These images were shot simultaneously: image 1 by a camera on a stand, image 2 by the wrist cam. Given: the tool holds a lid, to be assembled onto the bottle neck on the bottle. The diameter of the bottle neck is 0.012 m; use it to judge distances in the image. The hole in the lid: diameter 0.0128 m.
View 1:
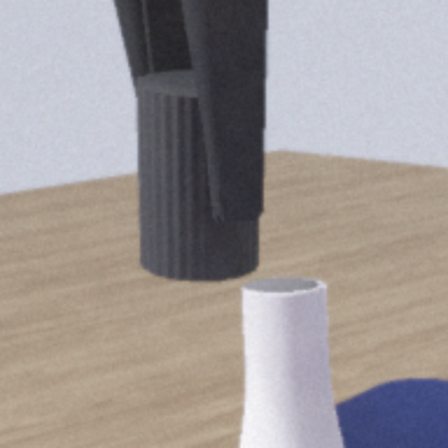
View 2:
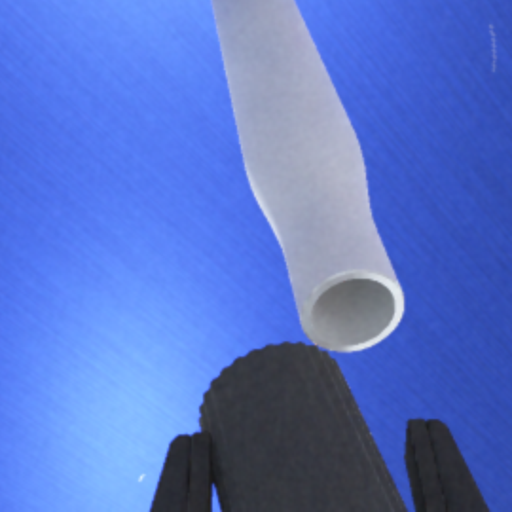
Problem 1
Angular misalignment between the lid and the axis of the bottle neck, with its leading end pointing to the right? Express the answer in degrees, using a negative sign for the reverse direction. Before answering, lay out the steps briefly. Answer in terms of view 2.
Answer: Leading end at (272, 400)
10 mm back along its center line: (298, 474)
If it were straight, that would be at (286, 478)
The difference has a component of 13.3 px to the right
At about 9.87 px/mm, that's 13.3 / 9.87 = 1.3 mm
Its rear end leans asin(1.3 / 10) = 7° that way, so its leading end points to the left
Answer: -7
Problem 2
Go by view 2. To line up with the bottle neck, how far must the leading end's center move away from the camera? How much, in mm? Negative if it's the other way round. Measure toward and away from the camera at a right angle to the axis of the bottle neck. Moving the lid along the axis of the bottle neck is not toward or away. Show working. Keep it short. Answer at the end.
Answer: View 2: leading end at (272, 400), bottle neck at (353, 313)
View 1: leading end at (199, 263), bottle neck at (283, 285)
Let g be the gap along the axis, d the offset away from view 2's camera, and s the offset to the right in view 2
s ≈ -11.2 mm
In view 2 it looks 6.2 mm out along the axis: 0.7 g + 0.71 d + 0.06 s = 6.2
In view 1 it looks 3.5 mm out along the axis: 0.98 g - 0.1 d - 0.18 s = 3.5
Solving: g = 2.3 mm, d = 7.4 mm
Answer: -7.4
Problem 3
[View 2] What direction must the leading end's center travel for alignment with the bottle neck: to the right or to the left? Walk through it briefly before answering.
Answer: Leading end at (272, 400), bottle neck at (353, 313)
Gap along the axis ≈ 2.4 mm
Pushed straight on, it lands at (269, 384)
Its miss has a component of 98.6 px to the left
Scale that way ≈ 8.82 px/mm
Offset = 98.6 / 8.82 = 11.2 mm
Answer: right
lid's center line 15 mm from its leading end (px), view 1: (198, 161)
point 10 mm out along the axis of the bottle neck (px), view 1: (280, 215)
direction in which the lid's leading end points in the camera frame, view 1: [-0.06, 0.89, 0.45]
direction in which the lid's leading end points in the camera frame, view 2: [-0.30, -0.40, 0.87]
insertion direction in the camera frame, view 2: [-0.17, -0.43, 0.89]
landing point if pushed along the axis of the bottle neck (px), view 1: (200, 279)
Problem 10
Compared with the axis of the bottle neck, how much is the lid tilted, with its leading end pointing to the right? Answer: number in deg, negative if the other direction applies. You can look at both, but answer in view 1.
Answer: -3
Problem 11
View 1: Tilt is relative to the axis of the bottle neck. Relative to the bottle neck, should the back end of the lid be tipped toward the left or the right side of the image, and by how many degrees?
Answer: Toward the left side, 3 degrees
